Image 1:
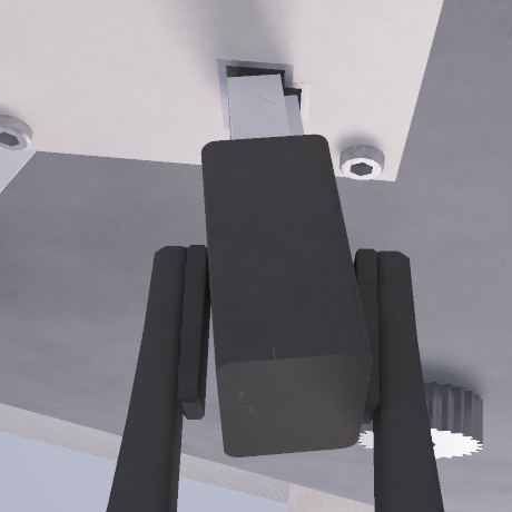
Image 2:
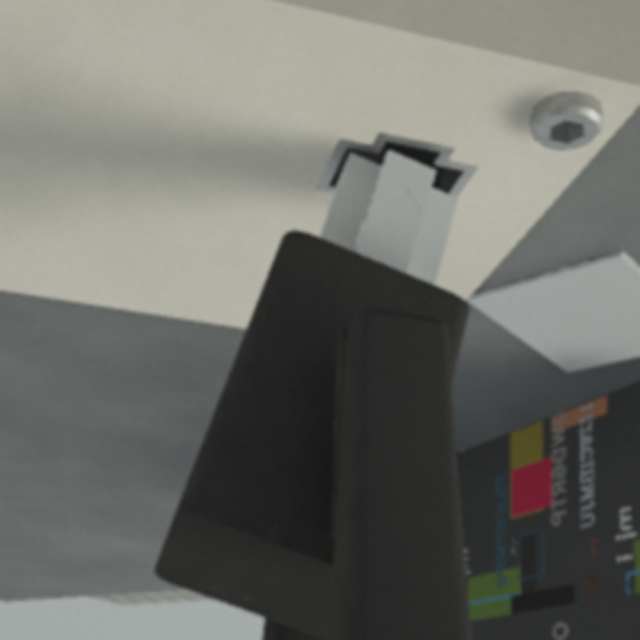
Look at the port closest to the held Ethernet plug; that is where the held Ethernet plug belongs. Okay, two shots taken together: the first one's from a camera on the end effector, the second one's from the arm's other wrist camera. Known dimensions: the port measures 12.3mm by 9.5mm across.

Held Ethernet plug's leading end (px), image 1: (254, 112)
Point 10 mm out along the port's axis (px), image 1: (247, 164)
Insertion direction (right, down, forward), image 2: [0.05, -0.96, 0.28]
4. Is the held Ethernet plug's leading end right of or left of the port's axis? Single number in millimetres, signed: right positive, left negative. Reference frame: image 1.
0.0
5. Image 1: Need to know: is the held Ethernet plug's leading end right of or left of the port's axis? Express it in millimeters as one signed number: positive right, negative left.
0.0
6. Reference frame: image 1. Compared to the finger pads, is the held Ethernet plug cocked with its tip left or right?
Left
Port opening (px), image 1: (256, 98)
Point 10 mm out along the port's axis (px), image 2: (391, 266)
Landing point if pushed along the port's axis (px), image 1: (256, 98)
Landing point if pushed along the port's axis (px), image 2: (394, 178)
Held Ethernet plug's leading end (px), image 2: (394, 196)
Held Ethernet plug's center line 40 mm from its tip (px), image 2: (287, 532)
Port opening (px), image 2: (395, 178)
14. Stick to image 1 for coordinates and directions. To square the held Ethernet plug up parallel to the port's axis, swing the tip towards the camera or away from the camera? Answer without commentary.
Towards
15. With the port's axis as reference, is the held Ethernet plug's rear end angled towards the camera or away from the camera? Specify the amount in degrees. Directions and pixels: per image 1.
Towards, 16.1 deg
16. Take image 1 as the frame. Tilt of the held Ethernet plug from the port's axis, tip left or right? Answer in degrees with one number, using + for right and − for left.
-9.6
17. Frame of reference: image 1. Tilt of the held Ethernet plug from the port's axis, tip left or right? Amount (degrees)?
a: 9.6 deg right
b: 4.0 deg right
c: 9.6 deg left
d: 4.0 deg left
c
